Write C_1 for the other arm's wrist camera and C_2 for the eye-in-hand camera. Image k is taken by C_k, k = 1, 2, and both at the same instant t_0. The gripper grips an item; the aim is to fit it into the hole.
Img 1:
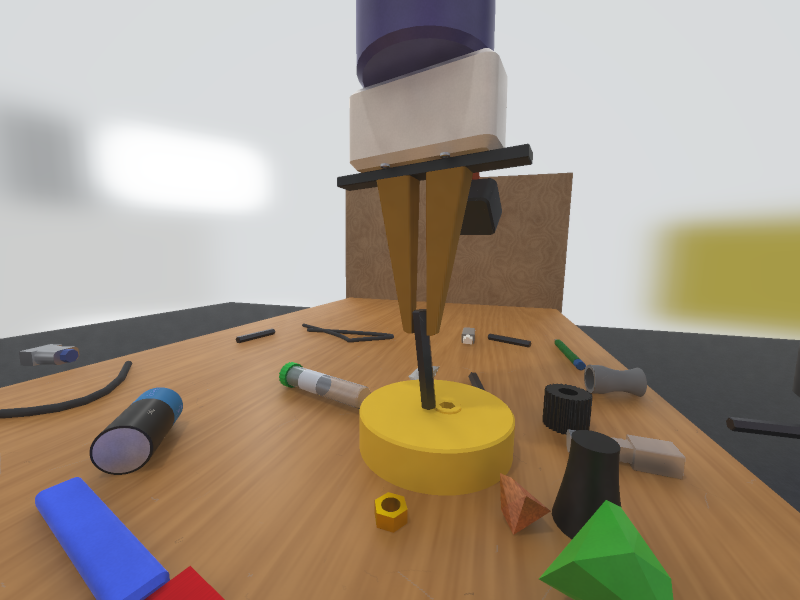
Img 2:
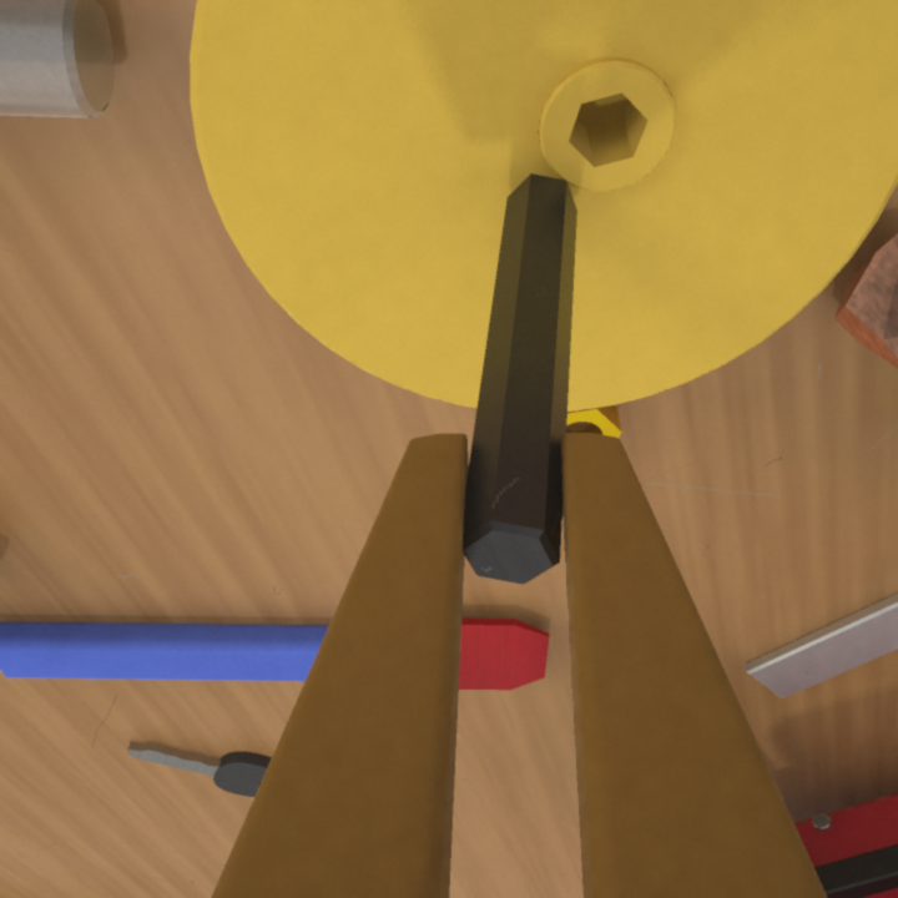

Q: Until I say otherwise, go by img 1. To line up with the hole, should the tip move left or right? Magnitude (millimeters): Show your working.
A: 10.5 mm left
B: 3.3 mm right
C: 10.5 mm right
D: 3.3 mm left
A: Tip at [429, 406], hole at [447, 405]
Gap along the axis ≈ 0.6 mm
Pushed straight in, it lands at [429, 407]
Its miss has a component of 18.1 px left
Scale that way ≈ 1.72 px/mm
Offset = 18.1 / 1.72 = 10.5 mm
Answer: C

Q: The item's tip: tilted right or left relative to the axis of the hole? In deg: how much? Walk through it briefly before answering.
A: Tip at [429, 406]
50 mm back along its center line: [421, 322]
If it were straight, that would be at [431, 322]
The difference has a component of 10.5 px left
At about 1.79 px/mm, that's 10.5 / 1.79 = 5.9 mm
Its tail end leans asin(5.9 / 50) = 7° that way, so its tip points right
Answer: right, 7 deg

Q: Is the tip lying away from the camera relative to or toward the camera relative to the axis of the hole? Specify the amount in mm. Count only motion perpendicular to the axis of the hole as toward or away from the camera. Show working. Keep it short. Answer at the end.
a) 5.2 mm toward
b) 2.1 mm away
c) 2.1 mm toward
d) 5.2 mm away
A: Img 1: tip at [429, 406], hole at [447, 405]
Img 2: tip at [542, 201], hole at [607, 131]
Let g be the gap along the axis, d the offset away from img 1's camera, and s the offset to the right in img 1
s ≈ -10.5 mm
In img 1 it looks -1.8 mm out along the axis: 0.91 g + 0.42 d + 0.01 s = -1.8
In img 2 it looks 5.9 mm out along the axis: 0.44 g - 0.9 d - 0.09 s = 5.9
Solving: g = 0.6 mm, d = -5.2 mm
Answer: a

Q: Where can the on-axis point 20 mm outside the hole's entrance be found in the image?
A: [448, 372]

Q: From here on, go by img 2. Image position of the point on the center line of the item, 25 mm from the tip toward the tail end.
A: [530, 325]

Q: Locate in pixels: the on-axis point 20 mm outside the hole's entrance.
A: [627, 213]

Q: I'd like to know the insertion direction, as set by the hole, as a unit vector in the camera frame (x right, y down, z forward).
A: [0.02, -0.68, 0.73]

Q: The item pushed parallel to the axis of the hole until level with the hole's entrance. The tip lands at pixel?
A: [542, 199]

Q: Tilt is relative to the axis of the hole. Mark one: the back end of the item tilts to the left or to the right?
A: left

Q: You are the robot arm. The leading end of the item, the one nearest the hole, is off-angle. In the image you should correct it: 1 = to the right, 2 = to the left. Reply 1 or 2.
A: 2

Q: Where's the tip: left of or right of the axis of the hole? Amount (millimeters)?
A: left, 9.3 mm

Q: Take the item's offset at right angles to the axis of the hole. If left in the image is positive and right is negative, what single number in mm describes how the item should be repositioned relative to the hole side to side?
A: -9.3 mm
